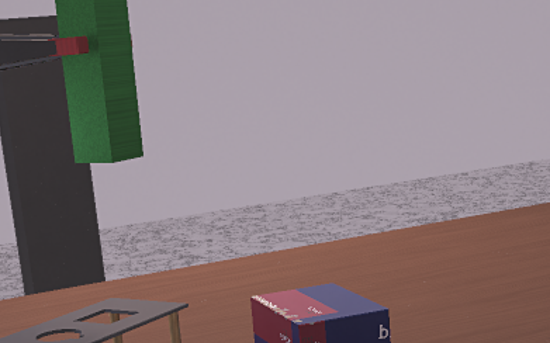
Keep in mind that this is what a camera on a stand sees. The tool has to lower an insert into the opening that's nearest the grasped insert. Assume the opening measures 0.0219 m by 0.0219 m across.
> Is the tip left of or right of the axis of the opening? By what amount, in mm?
right, 10.1 mm
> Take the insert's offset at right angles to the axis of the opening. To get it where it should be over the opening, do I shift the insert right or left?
left
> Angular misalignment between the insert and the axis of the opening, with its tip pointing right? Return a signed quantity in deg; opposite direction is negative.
-1
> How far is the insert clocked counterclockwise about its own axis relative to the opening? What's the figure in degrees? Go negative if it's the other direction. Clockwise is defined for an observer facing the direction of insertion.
0
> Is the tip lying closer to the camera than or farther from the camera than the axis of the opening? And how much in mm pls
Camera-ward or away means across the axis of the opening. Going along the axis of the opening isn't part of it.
Hard to tell from this view: probably between 9.0 mm closer and 3.0 mm farther. A closer look or another angle would help.
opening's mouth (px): (107, 316)
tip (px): (109, 159)
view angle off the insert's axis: 84 deg
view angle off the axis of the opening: 76 deg
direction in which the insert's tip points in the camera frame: [0.07, 0.95, 0.29]
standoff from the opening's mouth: 71.7 mm
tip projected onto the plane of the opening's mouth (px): (129, 315)
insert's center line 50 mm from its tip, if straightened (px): (94, 42)
